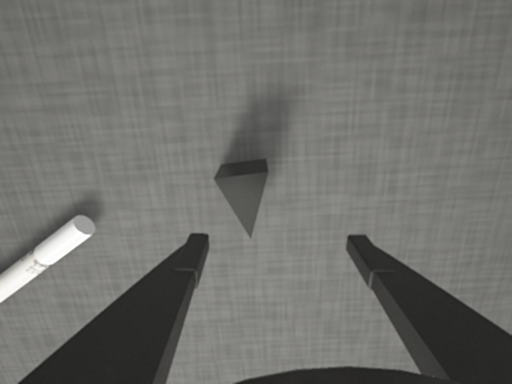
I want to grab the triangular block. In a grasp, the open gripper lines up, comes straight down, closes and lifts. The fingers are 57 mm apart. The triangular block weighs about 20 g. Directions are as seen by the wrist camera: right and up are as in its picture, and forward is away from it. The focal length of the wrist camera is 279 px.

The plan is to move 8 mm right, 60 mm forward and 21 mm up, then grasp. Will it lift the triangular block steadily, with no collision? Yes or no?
No

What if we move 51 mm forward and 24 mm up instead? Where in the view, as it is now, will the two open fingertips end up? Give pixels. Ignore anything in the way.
(223, 186) and (318, 187)

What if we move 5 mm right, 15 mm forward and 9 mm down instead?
(225, 254) and (346, 254)
